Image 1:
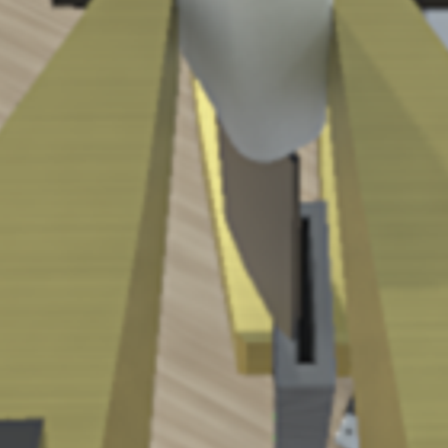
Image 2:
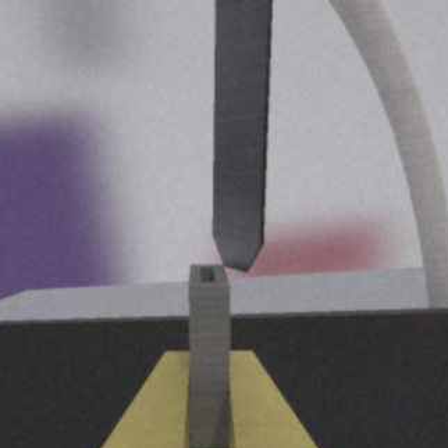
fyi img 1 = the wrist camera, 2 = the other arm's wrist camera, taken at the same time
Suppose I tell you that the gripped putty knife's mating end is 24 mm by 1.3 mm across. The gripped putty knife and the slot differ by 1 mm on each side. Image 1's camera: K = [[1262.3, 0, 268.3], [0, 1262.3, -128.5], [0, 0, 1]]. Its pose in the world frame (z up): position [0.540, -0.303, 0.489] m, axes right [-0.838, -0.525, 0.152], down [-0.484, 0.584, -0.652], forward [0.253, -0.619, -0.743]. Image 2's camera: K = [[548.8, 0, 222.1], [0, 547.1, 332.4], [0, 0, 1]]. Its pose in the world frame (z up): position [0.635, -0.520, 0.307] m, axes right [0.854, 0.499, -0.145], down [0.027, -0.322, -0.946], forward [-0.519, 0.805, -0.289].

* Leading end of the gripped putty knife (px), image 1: [260, 295]
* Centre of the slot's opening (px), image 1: [303, 287]
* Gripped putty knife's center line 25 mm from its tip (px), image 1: [257, 233]
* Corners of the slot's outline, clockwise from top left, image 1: [291, 216], [310, 216], [316, 364], [295, 364]
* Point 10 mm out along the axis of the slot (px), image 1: [305, 264]
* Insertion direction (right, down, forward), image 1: [-0.01, 0.64, 0.77]
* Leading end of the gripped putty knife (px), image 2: [235, 269]
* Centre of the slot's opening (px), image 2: [208, 273]
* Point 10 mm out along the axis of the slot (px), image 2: [207, 235]
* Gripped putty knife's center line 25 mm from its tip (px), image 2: [238, 172]
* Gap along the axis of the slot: 0.6 mm
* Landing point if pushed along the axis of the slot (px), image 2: [235, 271]
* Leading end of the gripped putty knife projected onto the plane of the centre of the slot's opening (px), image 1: [260, 296]
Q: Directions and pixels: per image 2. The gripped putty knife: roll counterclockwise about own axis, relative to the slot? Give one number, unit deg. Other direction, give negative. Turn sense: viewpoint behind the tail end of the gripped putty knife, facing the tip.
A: 27
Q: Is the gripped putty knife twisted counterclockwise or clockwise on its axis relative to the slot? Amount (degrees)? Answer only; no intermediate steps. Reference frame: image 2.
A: 27° counterclockwise
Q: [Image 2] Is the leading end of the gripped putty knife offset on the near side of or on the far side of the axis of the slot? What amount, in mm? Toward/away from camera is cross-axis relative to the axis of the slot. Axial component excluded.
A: 1.8 mm to the far side
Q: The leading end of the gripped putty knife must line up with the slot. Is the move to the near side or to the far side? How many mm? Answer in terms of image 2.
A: 1.8 mm to the near side
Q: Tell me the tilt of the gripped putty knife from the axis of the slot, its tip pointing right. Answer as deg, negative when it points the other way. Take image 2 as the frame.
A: -1
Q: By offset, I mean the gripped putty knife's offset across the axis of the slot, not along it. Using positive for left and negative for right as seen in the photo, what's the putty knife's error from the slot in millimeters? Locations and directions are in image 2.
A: -7.4 mm
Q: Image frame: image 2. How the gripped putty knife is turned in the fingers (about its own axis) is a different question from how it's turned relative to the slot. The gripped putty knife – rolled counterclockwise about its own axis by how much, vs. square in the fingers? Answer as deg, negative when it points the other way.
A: 27
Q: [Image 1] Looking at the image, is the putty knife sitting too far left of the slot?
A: Yes
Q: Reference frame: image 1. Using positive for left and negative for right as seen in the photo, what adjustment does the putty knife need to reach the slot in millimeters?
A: -7.4 mm
